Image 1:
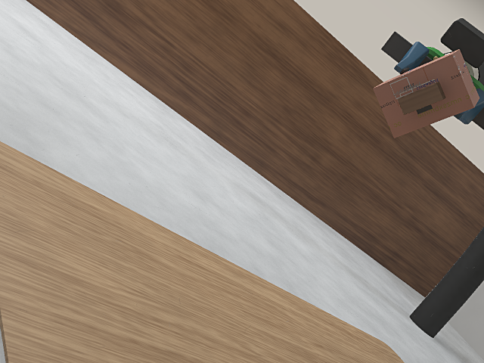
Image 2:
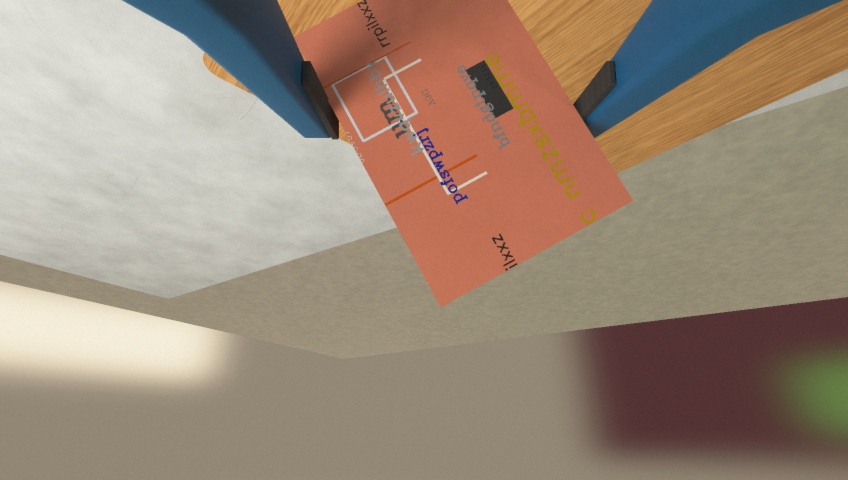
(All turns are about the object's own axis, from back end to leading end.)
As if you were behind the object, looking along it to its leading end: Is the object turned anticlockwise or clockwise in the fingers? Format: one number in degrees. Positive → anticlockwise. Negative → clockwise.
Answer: 28.7

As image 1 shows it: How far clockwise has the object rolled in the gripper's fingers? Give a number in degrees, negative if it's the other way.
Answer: 28.7

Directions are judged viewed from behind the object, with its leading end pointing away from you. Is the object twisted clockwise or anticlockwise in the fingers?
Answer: anticlockwise
